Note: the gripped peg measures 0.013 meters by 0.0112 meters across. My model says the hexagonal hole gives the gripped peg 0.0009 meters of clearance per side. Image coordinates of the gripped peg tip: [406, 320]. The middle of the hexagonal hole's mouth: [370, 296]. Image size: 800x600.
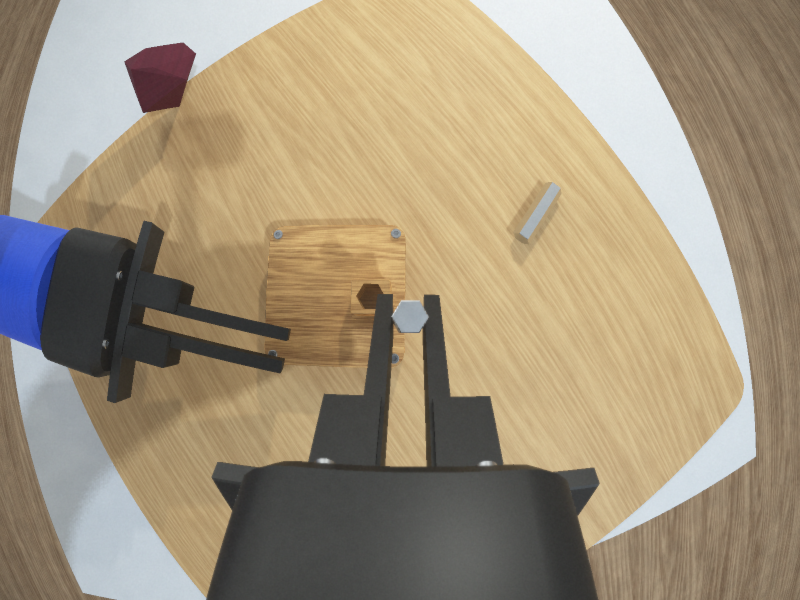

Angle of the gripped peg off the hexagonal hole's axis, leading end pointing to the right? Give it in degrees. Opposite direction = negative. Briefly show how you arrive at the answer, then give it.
Leading end at [406, 320]
30 mm back along its center line: [408, 318]
If it were straight, that would be at [405, 317]
The difference has a component of 3.0 px to the right
At about 2.63 px/mm, that's 3.0 / 2.63 = 1.1 mm
Its top leans asin(1.1 / 30) = 2° that way, so its leading end points to the left
=> -2

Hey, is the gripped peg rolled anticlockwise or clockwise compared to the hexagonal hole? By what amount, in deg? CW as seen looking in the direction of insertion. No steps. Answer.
0°

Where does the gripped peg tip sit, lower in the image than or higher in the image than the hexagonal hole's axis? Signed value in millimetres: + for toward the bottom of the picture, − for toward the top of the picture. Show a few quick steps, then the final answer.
Leading end at [406, 320], hexagonal hole at [370, 296]
Gap along the axis ≈ 20.5 mm
Pushed straight in, it lands at [406, 322]
Its miss has a component of 26.4 px toward the bottom of the picture
Scale that way ≈ 1.96 px/mm
Offset = 26.4 / 1.96 = 13.5 mm
=> 13.5

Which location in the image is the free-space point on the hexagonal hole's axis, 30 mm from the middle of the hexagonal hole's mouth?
[364, 288]

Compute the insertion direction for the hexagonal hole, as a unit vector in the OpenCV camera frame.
[0.02, 0.10, 0.99]

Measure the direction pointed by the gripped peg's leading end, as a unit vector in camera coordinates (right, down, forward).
[-0.02, 0.08, 1.00]

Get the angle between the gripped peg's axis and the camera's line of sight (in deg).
3

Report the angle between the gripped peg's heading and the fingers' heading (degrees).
36
